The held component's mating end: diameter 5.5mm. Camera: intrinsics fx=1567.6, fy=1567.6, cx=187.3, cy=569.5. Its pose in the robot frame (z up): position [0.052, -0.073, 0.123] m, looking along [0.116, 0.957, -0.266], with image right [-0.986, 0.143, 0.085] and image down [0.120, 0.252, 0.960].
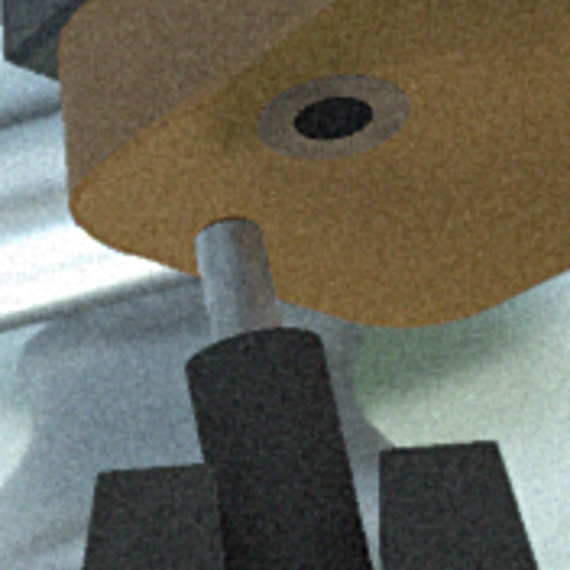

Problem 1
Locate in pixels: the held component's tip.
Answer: (225, 227)
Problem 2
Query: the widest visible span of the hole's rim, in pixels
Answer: 81 px
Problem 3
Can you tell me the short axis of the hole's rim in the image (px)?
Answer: 42 px
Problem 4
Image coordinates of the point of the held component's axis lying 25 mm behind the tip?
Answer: (290, 527)
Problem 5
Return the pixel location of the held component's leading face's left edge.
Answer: (202, 232)
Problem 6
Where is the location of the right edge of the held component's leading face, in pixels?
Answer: (249, 221)
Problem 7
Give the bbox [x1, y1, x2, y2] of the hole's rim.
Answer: [293, 96, 373, 140]
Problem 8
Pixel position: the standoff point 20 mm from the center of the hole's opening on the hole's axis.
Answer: (363, 358)
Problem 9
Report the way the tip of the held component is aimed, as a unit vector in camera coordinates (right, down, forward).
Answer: [-0.19, -0.96, 0.22]
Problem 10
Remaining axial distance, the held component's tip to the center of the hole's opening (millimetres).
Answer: 5.9 mm
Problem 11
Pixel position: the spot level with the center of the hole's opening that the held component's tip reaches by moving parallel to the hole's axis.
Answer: (219, 160)
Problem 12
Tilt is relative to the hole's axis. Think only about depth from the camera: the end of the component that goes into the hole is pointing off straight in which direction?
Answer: Toward the camera
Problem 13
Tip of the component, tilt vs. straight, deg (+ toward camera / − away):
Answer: 3°
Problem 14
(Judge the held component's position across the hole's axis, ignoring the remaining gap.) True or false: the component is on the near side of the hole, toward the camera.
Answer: False
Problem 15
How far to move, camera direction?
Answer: 4.0 mm toward the camera.
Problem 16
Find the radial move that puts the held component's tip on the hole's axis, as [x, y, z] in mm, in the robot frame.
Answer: [-9.4, -3.7, 0.0]
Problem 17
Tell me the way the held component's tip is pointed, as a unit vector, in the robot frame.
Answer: [0.10, -0.06, -0.99]
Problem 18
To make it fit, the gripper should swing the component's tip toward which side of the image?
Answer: Right
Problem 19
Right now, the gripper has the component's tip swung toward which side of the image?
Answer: Left
